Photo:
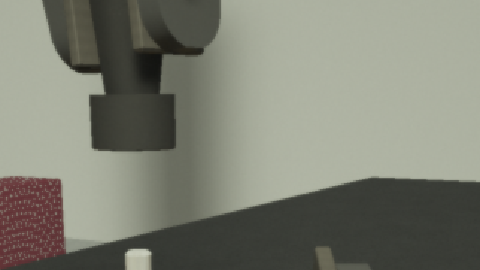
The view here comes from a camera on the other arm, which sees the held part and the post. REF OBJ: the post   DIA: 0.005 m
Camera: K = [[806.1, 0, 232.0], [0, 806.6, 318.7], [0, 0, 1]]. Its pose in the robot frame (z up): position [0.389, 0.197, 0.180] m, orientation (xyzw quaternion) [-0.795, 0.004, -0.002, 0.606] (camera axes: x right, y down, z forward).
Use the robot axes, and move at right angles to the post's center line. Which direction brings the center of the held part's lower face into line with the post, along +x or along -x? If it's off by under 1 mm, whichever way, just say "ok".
ok

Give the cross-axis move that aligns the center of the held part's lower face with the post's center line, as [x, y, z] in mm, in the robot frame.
[0.1, 0.0, 0.0]

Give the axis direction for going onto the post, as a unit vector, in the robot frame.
[0.00, 0.00, -1.00]

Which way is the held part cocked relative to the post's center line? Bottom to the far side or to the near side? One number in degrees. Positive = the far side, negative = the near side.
0

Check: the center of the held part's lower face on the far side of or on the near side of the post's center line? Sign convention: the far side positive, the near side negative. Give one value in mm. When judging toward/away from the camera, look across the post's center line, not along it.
0.0
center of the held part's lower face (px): [134, 148]
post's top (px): [138, 250]
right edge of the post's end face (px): [147, 250]
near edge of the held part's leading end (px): [134, 151]
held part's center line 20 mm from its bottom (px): [130, 35]
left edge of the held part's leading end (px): [92, 149]
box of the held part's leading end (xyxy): [91, 146, 175, 151]
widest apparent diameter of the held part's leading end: 84 px
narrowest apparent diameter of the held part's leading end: 5 px
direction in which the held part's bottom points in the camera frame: [0.00, 0.96, 0.27]
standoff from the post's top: 19.3 mm
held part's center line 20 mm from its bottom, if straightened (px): [130, 35]
